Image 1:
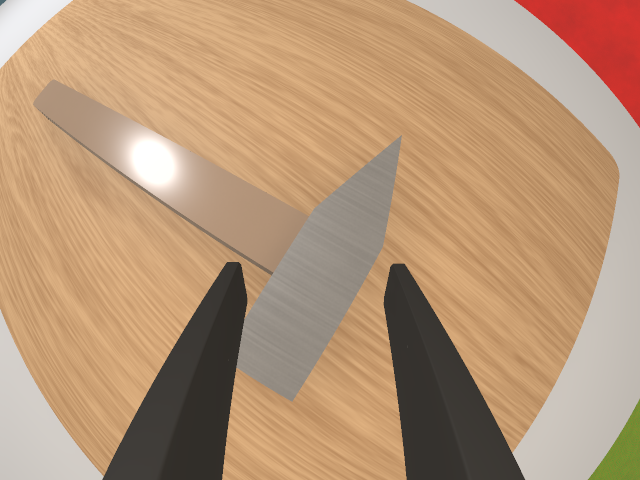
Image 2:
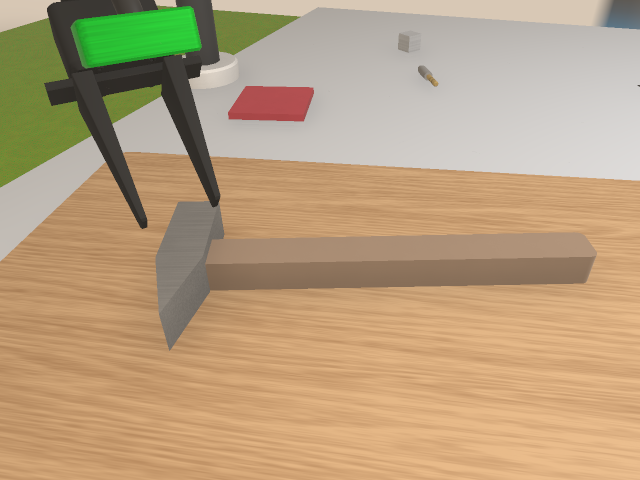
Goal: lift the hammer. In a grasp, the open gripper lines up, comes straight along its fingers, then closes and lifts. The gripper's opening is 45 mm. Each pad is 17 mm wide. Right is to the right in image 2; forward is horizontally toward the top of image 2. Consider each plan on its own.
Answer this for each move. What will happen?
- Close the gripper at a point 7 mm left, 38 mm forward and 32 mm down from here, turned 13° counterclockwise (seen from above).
It slips out as the fingers close.
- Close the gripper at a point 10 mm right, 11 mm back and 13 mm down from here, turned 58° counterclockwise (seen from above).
A finger hits the hammer on the way in.
